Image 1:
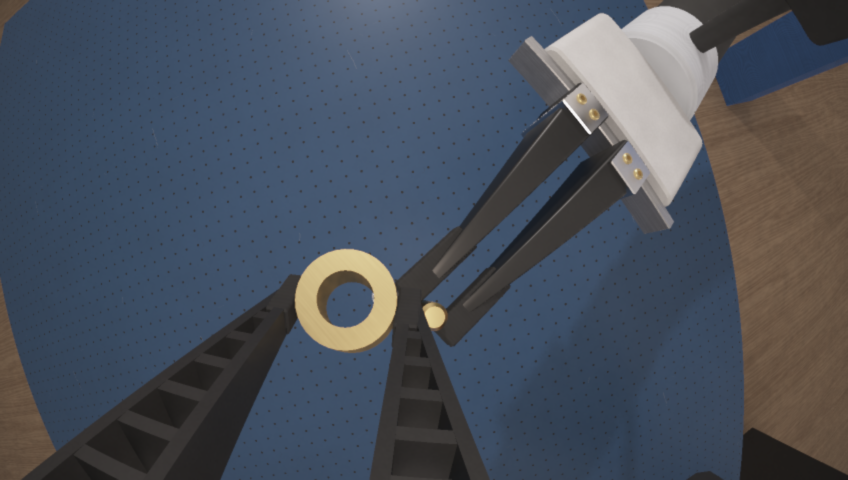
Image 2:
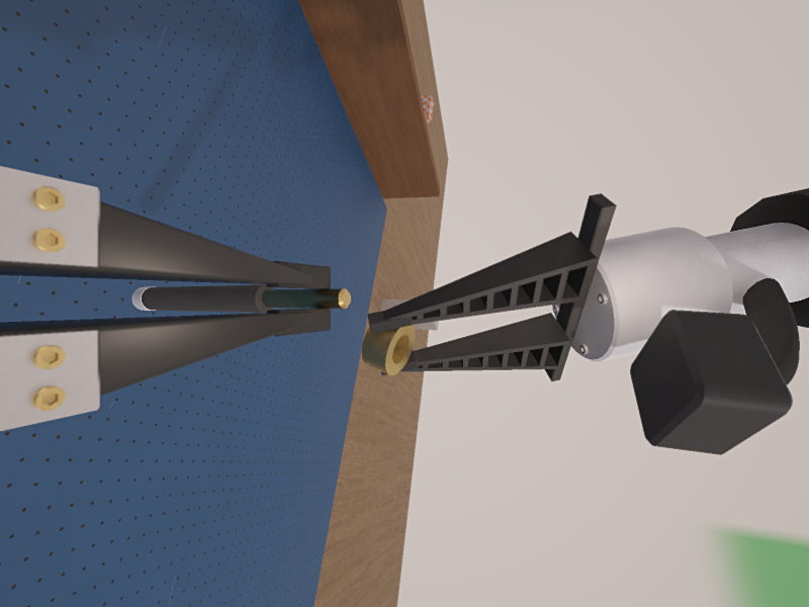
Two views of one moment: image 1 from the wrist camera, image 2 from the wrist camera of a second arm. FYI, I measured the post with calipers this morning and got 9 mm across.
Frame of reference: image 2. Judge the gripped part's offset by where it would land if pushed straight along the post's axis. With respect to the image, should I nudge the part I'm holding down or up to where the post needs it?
up

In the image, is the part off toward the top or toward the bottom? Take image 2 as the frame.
Bottom

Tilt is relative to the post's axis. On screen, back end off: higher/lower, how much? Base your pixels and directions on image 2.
Lower, 16°

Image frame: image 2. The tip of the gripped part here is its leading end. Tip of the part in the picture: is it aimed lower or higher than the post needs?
higher

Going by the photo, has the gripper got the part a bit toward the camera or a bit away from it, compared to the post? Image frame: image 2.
A bit away from the camera, 18 mm.

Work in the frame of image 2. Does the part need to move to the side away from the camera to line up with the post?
No

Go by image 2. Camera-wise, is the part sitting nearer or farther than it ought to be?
farther
